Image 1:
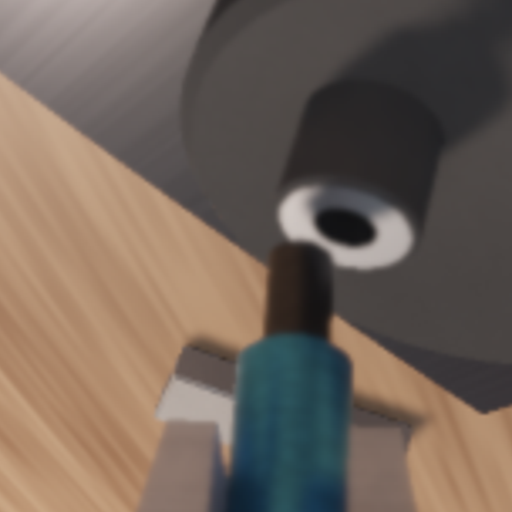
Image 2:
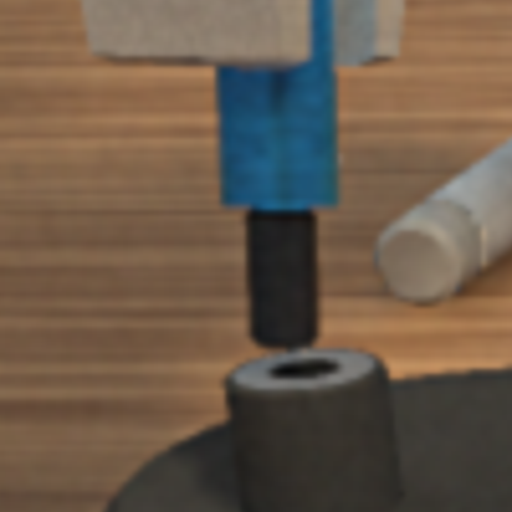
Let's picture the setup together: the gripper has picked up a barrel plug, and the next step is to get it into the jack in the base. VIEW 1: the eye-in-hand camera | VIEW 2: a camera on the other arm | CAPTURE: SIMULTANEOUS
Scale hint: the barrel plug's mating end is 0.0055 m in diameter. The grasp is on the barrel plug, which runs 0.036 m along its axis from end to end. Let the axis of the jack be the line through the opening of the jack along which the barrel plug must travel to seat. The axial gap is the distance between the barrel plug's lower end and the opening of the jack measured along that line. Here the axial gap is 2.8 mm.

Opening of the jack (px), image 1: (345, 227)
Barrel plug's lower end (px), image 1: (302, 251)
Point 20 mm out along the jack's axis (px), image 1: (287, 437)
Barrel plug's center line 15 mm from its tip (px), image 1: (292, 410)
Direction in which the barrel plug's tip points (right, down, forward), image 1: [0.01, -0.69, 0.72]
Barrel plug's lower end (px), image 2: (285, 347)
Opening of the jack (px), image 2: (305, 370)
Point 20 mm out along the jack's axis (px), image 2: (272, 119)
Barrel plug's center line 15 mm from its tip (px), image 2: (278, 152)
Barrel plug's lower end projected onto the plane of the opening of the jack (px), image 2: (289, 381)
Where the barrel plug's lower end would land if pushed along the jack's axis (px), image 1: (309, 225)

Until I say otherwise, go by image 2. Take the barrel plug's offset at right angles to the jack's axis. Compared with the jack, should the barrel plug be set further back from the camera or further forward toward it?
Further back

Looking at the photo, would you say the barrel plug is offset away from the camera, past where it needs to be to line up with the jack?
No

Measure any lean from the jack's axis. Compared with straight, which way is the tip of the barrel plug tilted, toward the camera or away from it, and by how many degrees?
Toward the camera, 10°

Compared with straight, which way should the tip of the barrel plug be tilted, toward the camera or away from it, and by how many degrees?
Away from the camera, 10°

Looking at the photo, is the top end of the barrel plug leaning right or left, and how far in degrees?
Right, 5°

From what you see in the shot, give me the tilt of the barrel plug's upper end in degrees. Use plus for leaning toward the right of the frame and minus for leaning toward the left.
5°
